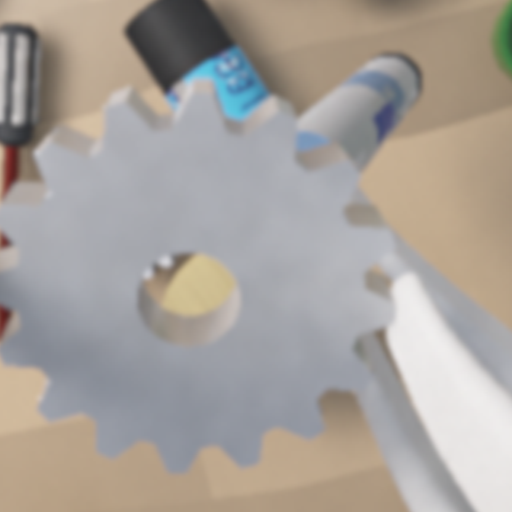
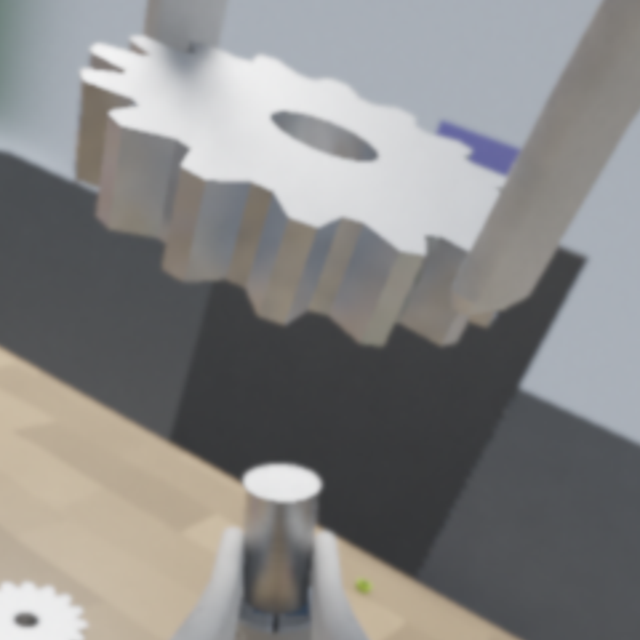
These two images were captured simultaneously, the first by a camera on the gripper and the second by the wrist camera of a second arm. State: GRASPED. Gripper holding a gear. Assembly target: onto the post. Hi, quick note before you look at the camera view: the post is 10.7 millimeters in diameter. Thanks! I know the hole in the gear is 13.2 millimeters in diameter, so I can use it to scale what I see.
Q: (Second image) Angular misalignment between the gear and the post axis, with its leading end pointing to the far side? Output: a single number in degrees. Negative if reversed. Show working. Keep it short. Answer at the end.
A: If it were straight, the gear would be seen about 84° from end-on
It's seen about 70° from end-on
Its tail end leans 84 - 70 = 14° to the near side, so its leading end points to the far side
=> 14
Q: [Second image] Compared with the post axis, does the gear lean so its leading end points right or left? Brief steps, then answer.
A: Leading end at (298, 218)
10 mm back along its center line: (326, 131)
If it were straight, that would be at (304, 123)
The difference has a component of 22.6 px right
At about 8.81 px/mm, that's 22.6 / 8.81 = 2.6 mm
Its tail end leans asin(2.6 / 10) = 15° that way, so its leading end points left
=> left
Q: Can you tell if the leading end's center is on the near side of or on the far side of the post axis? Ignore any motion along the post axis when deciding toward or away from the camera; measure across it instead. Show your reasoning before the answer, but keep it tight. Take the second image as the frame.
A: The second image: leading end at (298, 218), post at (282, 482)
The first image: leading end at (189, 271), post at (270, 208)
Let g be the gap along the axis, d the offset away from the second image's camera, and s the offset to the right in the second image
s ≈ 0.2 mm
In the second image it looks 32.2 mm out along the axis: 0.89 g + 0.45 d = 32.2
In the first image it looks -2.0 mm across the axis (right is positive): -0.99 d + 0.12 s = -2.0
Solving: g = 35.1 mm, d = 2.0 mm
=> far side
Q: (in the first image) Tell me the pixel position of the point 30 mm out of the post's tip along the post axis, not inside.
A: (210, 271)
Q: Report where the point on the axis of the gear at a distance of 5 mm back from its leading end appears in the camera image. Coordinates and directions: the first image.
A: (189, 286)
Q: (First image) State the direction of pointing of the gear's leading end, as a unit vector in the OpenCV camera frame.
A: [0.04, -0.37, 0.93]
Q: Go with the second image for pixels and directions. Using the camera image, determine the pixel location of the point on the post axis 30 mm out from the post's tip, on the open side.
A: (294, 264)
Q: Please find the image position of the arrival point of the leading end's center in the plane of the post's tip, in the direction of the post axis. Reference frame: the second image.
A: (284, 476)
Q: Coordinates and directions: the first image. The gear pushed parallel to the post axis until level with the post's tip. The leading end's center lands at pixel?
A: (264, 198)
